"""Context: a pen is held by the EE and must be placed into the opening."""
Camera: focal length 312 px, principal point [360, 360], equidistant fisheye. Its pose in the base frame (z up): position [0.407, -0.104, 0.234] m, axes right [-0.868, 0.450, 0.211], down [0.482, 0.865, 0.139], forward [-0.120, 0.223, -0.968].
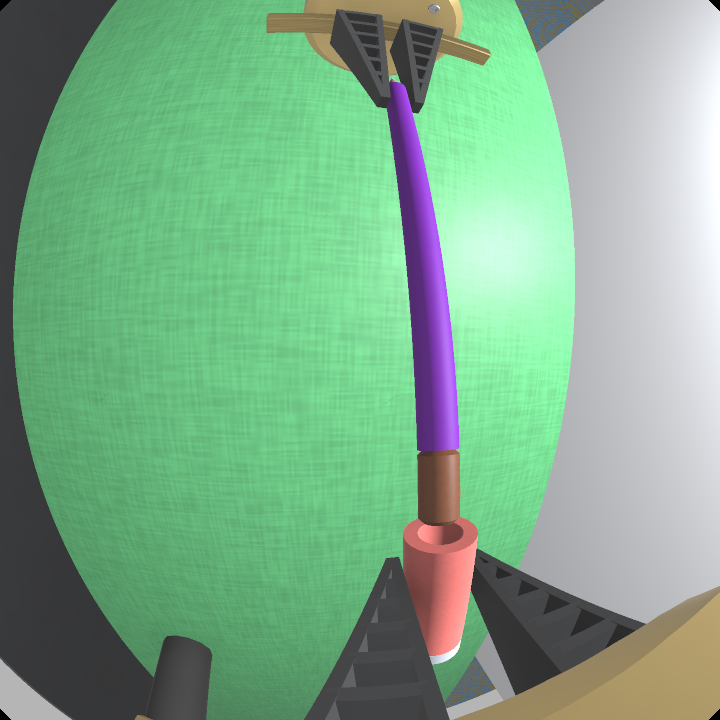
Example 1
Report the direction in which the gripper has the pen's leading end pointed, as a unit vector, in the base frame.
[0.48, 0.80, 0.36]

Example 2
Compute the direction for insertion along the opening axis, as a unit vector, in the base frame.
[0.44, 0.89, 0.14]

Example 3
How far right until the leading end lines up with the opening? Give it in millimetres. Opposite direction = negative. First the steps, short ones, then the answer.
Leading end at [438, 521], opening at [440, 532]
Gap along the axis ≈ 6.3 mm
Pushed straight in, it lands at [437, 546]
Its miss has a component of 2.3 px left
Scale that way ≈ 4.63 px/mm
Offset = 2.3 / 4.63 = 0.5 mm
=> 0.5

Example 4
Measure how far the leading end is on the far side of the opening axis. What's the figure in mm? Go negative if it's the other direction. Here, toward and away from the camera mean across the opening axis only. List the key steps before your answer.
Leading end at [438, 521], opening at [440, 532]
Gap along the axis ≈ 6.3 mm
Pushed straight in, it lands at [437, 546]
Its miss has a component of 14.1 px towards the camera
Scale that way ≈ 2.48 px/mm
Offset = 14.1 / 2.48 = 5.7 mm
=> -5.7

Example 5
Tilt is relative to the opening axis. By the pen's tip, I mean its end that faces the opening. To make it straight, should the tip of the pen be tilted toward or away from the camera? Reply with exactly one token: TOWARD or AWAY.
AWAY

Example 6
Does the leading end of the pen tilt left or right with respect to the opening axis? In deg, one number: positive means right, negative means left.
2

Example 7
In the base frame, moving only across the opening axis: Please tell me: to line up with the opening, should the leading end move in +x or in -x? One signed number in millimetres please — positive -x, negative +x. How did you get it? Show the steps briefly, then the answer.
Move right ≈ 0.5 mm, along [-0.83, 0.34, 0.44]
Move away from the camera ≈ 5.7 mm, along [-0.35, 0.31, -0.89]
x: 0.5 × -0.83 + 5.7 × -0.35 = -2.4 mm
=> 2.4

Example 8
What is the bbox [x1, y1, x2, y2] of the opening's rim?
[417, 520, 463, 544]

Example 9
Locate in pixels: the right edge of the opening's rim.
[463, 531]

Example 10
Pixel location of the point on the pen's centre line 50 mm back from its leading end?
[426, 284]

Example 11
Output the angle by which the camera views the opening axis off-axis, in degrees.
57 deg

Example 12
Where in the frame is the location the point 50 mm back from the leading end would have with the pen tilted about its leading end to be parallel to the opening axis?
[431, 261]
